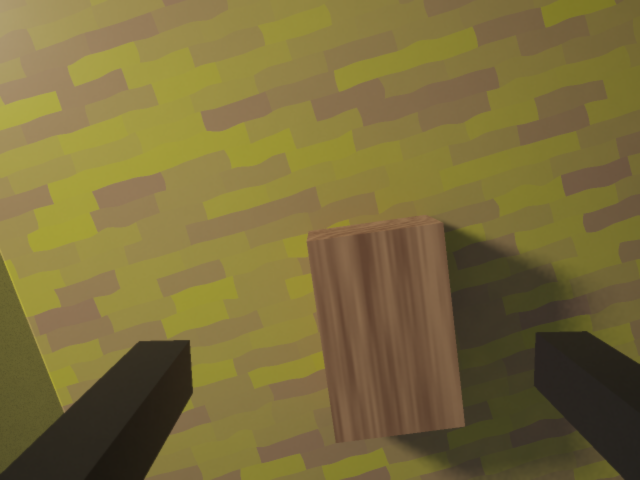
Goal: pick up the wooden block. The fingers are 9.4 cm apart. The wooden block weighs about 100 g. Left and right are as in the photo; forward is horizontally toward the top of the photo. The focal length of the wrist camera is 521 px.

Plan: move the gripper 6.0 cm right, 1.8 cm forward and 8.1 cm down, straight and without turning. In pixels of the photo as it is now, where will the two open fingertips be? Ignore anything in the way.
(378, 252) and (599, 247)

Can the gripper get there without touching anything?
No.
